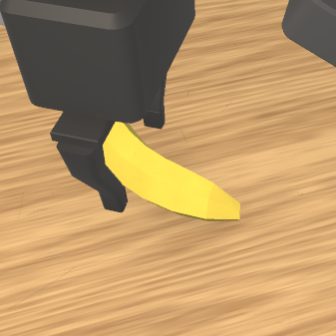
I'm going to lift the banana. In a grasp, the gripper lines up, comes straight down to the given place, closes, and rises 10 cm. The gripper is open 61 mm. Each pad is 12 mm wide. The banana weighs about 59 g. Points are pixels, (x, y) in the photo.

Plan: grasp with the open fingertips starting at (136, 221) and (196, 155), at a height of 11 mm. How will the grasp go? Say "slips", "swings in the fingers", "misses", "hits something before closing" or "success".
success
